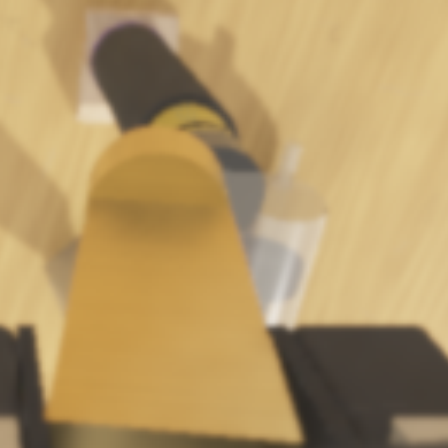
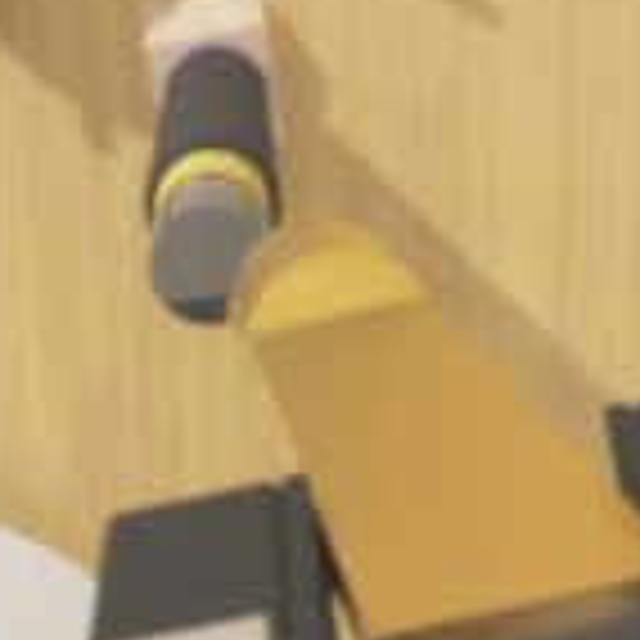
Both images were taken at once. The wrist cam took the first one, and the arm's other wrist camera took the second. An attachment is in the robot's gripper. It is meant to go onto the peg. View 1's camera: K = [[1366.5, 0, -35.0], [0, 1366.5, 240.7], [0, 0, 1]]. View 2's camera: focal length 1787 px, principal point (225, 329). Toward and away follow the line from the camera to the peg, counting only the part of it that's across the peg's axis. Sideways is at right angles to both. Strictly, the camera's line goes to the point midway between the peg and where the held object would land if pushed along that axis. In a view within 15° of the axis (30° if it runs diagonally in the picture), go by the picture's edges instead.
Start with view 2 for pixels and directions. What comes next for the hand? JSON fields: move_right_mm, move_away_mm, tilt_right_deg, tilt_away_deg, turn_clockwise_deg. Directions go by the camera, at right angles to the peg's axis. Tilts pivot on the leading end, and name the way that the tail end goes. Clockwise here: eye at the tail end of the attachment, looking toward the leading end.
{"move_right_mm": -11.2, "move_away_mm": -1.6, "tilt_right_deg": -7, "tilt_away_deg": 1, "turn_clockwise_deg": 0}
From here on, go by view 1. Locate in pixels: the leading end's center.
(155, 192)
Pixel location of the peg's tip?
(217, 193)
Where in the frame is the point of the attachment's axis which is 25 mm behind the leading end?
(158, 247)
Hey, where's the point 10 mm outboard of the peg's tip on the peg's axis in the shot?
(230, 212)
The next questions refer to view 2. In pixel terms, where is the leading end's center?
(316, 303)
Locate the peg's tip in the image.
(210, 266)
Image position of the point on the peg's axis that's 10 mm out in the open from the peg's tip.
(210, 291)
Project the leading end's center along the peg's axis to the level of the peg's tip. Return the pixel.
(310, 273)
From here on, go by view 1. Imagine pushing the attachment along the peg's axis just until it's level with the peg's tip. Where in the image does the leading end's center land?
(144, 171)
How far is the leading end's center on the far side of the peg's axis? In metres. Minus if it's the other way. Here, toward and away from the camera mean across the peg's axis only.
-0.0085
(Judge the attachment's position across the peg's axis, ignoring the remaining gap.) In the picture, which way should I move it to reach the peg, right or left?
right
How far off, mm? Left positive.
7.4 mm
